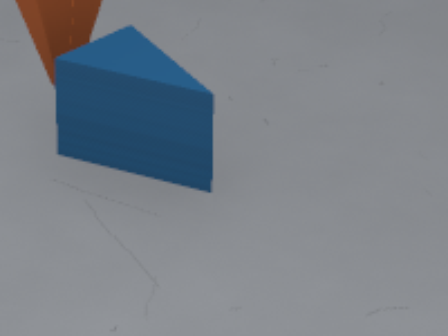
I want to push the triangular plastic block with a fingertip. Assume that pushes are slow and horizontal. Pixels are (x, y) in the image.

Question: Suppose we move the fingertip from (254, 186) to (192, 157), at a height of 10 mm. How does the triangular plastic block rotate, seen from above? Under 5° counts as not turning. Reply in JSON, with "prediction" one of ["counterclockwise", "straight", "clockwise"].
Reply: {"prediction": "straight"}
